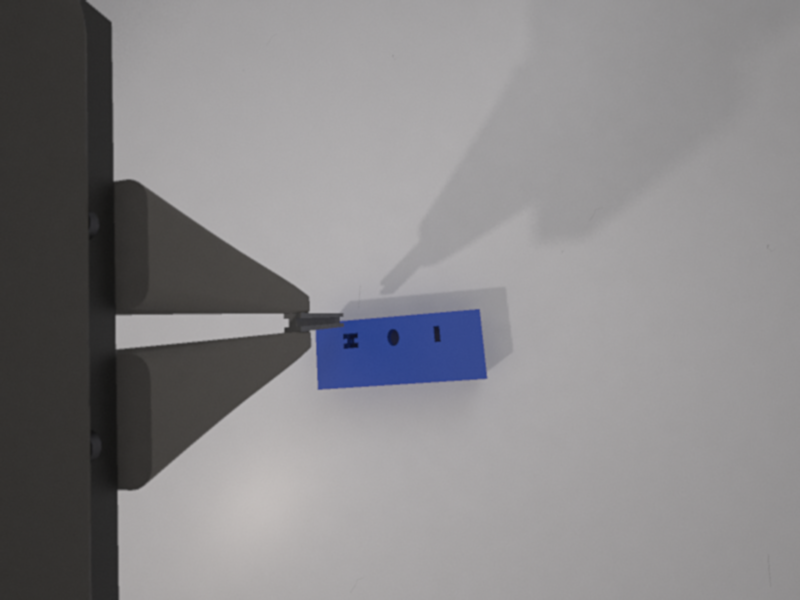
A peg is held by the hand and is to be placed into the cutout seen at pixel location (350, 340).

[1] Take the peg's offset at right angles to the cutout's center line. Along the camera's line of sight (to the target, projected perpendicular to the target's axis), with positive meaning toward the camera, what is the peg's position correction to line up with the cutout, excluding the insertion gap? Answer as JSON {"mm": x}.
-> {"mm": 7}
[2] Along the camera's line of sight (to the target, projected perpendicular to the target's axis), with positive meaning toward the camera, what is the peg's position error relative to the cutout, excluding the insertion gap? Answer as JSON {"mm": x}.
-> {"mm": -7}
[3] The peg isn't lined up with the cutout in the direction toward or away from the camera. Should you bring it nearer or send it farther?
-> Nearer
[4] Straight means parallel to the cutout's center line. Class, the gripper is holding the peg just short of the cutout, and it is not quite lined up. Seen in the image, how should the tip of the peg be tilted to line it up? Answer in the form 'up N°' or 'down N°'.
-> down 6°
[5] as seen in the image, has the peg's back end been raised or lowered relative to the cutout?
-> it's been lowered.
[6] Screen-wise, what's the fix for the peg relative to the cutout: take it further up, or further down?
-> Take it further down on the screen.
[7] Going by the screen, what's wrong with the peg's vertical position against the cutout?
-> It's high
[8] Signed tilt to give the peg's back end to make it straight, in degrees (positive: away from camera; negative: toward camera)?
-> -3°
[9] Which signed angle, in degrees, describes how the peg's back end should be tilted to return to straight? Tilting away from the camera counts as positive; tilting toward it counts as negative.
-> -3°
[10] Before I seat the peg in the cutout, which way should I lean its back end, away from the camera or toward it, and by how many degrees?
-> Toward the camera, by 3 degrees.
